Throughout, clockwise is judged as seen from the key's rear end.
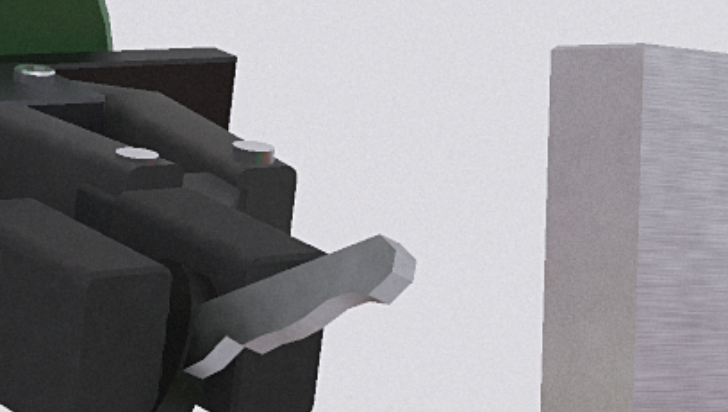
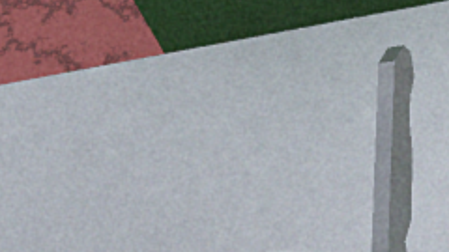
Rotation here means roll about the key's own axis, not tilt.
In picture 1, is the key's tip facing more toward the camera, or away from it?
toward

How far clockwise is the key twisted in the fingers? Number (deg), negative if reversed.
-26
